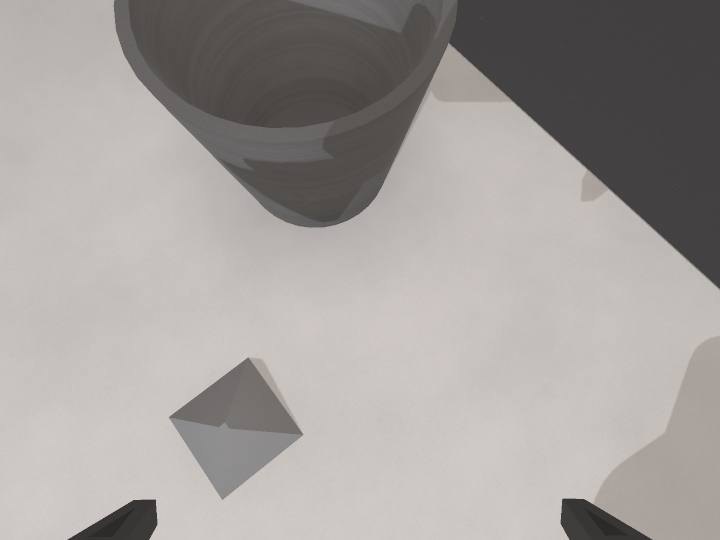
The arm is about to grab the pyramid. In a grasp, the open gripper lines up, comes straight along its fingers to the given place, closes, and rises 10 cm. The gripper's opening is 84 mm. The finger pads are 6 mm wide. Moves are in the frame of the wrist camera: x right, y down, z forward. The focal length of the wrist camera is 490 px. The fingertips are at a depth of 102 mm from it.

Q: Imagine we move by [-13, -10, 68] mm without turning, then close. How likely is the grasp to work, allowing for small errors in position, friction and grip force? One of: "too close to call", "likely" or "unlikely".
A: unlikely
